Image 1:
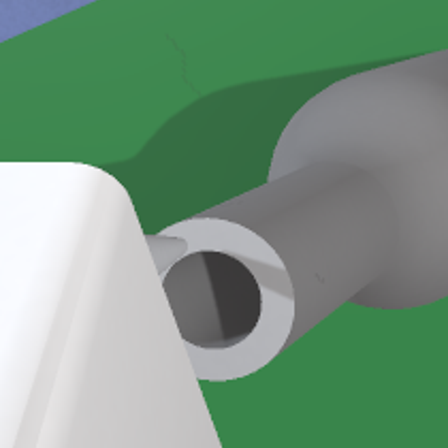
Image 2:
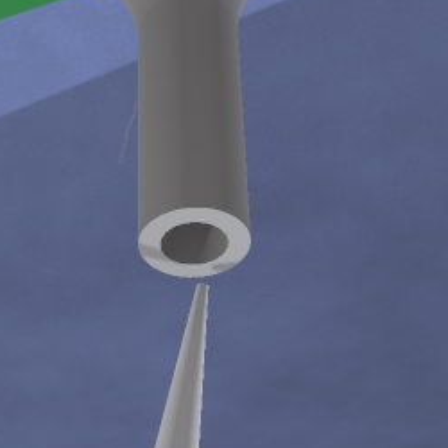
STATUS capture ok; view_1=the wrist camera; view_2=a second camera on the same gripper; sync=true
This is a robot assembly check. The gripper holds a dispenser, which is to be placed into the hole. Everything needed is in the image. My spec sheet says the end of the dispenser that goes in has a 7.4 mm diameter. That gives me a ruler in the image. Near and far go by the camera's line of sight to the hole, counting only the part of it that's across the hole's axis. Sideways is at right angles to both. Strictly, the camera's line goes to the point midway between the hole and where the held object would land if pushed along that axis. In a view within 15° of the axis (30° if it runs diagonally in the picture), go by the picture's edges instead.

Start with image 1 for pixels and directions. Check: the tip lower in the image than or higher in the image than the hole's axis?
higher
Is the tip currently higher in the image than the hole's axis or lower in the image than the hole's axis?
higher
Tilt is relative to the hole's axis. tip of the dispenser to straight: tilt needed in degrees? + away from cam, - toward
-11°
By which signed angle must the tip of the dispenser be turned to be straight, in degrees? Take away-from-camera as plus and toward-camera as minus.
-11°
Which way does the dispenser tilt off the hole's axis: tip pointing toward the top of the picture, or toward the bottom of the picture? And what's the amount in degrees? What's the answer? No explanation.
down, 1°
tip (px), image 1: [178, 246]
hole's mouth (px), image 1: [211, 300]
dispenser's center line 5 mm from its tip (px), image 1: [164, 250]
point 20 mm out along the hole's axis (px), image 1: [110, 361]
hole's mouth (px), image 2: [194, 244]
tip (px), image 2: [202, 286]
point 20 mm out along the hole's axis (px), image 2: [198, 385]
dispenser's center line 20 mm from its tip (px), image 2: [179, 432]
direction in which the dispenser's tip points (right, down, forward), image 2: [0.16, -0.92, 0.36]
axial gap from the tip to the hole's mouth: 2.7 mm
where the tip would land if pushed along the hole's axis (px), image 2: [202, 268]
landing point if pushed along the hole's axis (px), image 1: [190, 240]
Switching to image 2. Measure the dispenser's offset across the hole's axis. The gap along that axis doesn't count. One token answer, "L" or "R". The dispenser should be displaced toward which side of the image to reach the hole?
L
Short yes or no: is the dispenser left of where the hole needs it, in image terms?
No
